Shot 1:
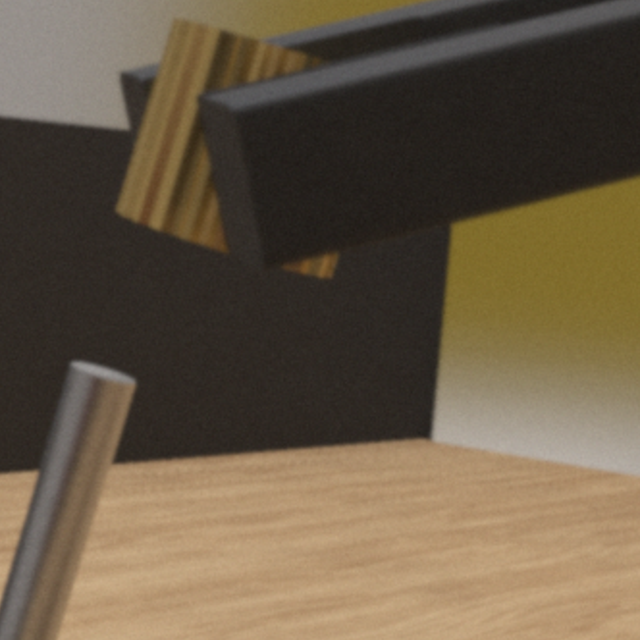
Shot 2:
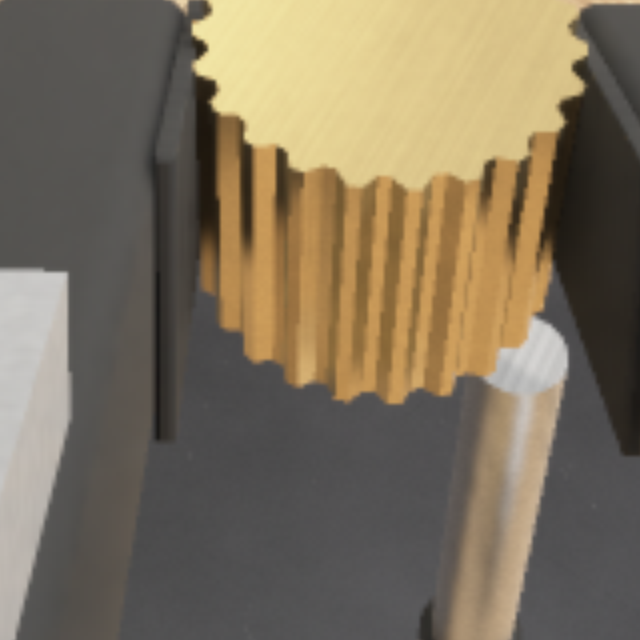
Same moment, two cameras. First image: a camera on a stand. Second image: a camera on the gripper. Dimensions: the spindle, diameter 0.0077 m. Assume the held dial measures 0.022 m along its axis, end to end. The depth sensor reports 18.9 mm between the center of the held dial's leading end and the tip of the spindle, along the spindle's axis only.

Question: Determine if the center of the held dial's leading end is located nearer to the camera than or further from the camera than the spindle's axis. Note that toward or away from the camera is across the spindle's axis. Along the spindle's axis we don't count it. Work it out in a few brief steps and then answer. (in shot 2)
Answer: Shot 2: leading end at [372, 256], spindle at [519, 353]
Shot 1: leading end at [223, 243], spindle at [103, 372]
Let g be the gap along the axis, d the offset away from shot 2's camera, and s the offset to the right in shot 2
s ≈ -11.5 mm
In shot 2 it looks 4.5 mm out along the axis: 0.59 g + 0.81 d + 0.05 s = 4.5
In shot 1 it looks 17.1 mm out along the axis: 0.99 g - 0.01 d + 0.14 s = 17.1
Solving: g = 18.8 mm, d = -7.4 mm
Answer: nearer

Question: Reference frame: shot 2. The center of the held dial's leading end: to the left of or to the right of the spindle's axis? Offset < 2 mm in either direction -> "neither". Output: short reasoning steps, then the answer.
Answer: Leading end at [372, 256], spindle at [519, 353]
Gap along the axis ≈ 18.9 mm
Pushed straight on, it lands at [361, 409]
Its miss has a component of 149.5 px to the left
Scale that way ≈ 12.98 px/mm
Offset = 149.5 / 12.98 = 11.5 mm
Answer: left
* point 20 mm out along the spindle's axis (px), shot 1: [154, 205]
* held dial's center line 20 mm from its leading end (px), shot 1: [278, 65]
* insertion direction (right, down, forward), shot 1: [-0.29, 0.95, 0.13]
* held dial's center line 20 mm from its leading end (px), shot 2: [387, 55]
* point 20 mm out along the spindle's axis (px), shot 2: [547, 188]
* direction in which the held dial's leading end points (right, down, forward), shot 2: [0.02, 0.72, 0.70]
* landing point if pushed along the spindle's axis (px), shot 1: [173, 408]

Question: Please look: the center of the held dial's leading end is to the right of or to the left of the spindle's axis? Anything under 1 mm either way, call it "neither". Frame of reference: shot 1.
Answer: right
